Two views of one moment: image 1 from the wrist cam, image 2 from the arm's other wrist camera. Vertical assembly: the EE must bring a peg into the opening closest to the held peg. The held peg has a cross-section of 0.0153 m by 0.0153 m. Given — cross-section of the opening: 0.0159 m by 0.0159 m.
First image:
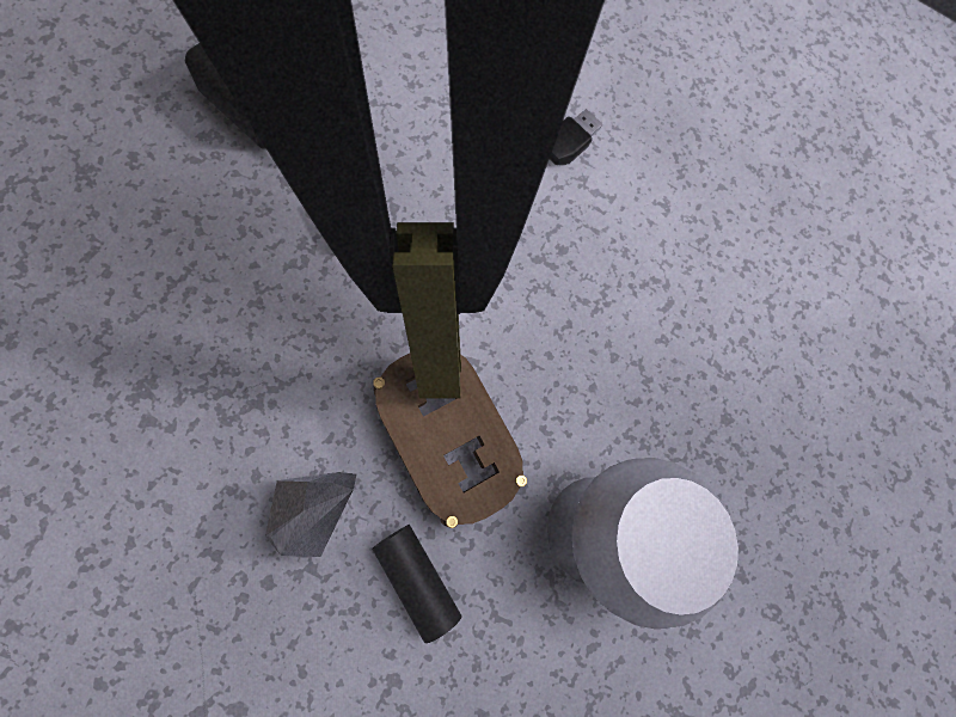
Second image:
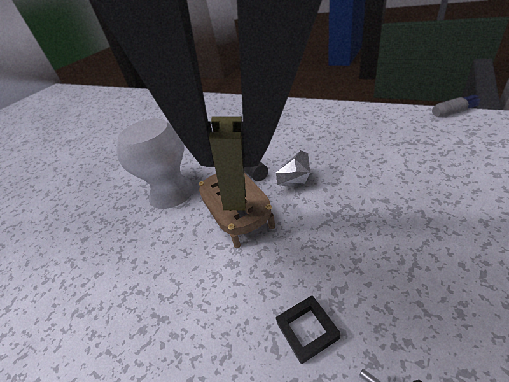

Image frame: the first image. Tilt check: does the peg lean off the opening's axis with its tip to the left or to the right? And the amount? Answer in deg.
right, 9 deg
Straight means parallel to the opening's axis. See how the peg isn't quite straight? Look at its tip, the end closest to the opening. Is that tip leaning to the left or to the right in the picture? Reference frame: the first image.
Right
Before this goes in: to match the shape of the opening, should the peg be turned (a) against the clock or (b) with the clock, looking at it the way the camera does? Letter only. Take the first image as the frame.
a
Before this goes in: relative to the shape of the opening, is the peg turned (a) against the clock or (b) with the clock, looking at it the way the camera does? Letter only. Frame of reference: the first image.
b
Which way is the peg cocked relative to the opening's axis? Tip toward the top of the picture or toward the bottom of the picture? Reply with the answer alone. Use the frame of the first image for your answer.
down
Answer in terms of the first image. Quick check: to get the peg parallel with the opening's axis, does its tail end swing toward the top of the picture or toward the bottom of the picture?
down
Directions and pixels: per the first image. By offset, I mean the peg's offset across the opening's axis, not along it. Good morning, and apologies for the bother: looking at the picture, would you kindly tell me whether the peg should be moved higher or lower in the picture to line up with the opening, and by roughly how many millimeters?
Lower, by 1.6 mm
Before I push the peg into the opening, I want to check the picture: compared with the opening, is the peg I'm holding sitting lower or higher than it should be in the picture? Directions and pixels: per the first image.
higher
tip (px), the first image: (440, 380)
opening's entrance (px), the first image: (431, 389)
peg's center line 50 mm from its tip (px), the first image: (430, 300)
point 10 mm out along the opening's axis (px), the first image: (433, 384)
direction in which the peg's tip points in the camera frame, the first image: [0.00, 0.52, 0.85]
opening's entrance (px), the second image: (241, 208)
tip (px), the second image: (234, 201)
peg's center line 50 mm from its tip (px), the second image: (229, 157)
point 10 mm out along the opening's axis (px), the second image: (238, 199)
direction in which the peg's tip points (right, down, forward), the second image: [0.00, 0.52, 0.85]
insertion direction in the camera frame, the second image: [0.16, 0.74, 0.65]
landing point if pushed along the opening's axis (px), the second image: (237, 210)
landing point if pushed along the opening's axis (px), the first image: (438, 385)
